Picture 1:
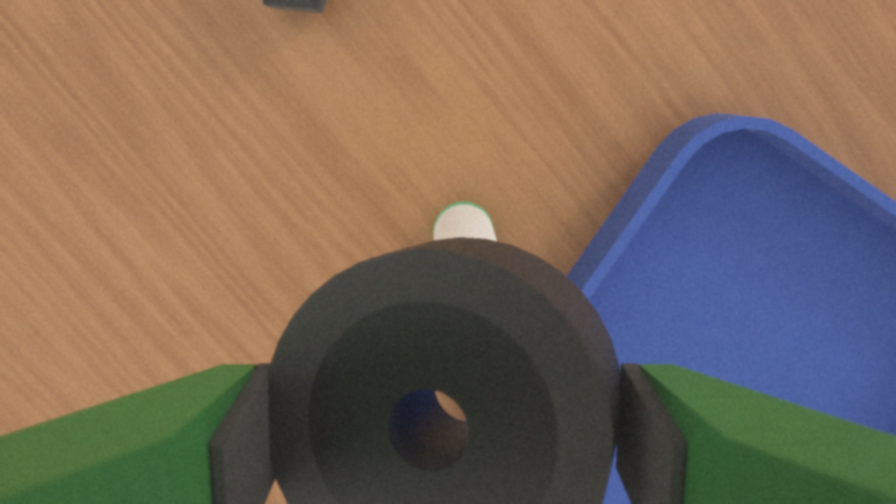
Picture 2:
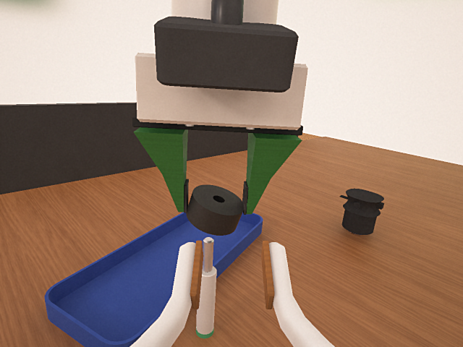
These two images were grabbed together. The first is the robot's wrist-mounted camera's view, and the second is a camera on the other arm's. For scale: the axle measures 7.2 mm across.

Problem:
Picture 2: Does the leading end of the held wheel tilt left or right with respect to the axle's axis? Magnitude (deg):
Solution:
15 degrees left

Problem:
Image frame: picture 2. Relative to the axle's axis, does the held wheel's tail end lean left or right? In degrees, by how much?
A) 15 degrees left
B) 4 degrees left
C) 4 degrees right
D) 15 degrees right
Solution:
D

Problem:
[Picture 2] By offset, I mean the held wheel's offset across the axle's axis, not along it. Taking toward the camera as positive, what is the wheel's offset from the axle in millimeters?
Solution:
-0.8 mm

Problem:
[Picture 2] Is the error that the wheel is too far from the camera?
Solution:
Yes

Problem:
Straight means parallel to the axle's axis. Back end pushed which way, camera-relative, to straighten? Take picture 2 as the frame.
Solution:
Away from the camera.

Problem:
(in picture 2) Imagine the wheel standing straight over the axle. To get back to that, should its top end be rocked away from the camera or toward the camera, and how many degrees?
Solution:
Away from the camera, 6 degrees.

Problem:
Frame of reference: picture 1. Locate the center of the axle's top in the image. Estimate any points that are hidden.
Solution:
(474, 340)

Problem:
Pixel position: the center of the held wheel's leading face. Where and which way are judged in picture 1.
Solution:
(468, 387)

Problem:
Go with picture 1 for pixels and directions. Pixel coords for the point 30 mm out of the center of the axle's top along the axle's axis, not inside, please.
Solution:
(484, 435)

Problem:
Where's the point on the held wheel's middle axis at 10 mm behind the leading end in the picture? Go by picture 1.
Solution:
(445, 411)

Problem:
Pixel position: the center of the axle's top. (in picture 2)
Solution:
(208, 239)

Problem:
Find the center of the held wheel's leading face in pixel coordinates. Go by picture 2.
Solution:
(211, 219)

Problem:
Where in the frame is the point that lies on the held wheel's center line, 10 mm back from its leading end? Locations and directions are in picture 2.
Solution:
(215, 207)

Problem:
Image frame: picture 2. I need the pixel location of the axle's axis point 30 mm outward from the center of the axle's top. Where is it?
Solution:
(210, 199)

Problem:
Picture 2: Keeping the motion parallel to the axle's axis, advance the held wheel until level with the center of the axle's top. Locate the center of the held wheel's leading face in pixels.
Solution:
(210, 238)

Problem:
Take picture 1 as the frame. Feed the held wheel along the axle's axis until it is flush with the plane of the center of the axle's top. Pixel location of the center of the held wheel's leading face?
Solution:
(465, 346)
